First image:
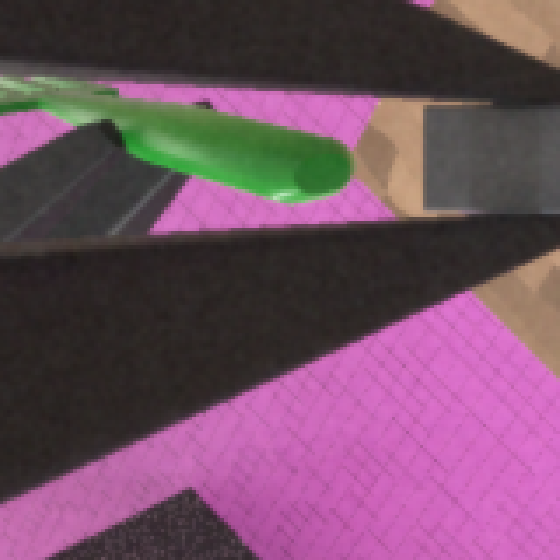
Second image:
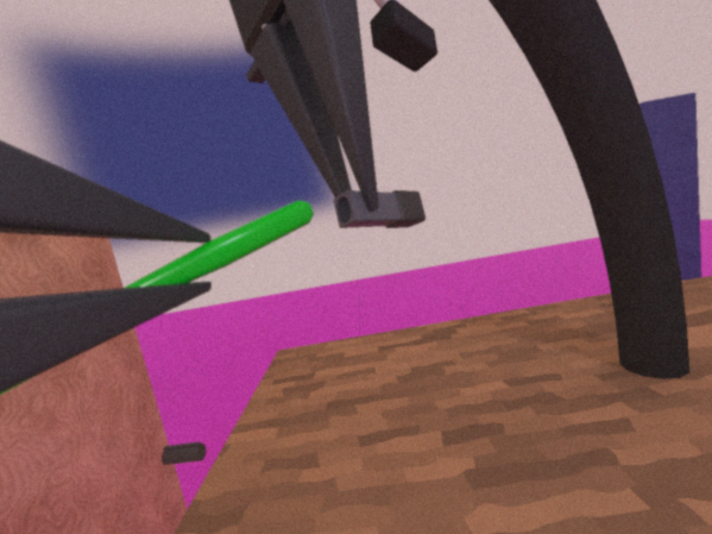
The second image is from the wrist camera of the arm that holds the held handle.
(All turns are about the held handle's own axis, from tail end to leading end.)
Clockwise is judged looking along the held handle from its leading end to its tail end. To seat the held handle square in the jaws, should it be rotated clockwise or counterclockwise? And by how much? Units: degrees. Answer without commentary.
Clockwise, 3°

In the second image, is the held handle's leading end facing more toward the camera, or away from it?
Away

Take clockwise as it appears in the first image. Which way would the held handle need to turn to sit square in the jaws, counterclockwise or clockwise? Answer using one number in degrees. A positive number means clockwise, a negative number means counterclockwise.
3
